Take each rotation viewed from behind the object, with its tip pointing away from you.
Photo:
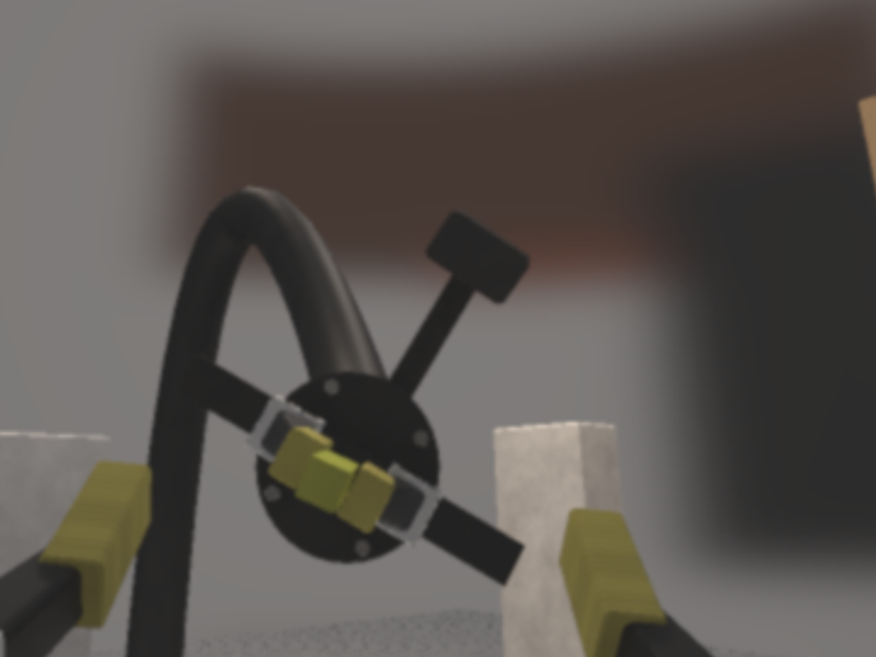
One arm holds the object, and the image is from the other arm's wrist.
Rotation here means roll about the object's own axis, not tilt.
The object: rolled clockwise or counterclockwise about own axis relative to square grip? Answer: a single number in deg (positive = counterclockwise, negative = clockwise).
-6
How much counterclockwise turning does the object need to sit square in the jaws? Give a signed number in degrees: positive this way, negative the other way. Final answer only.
6
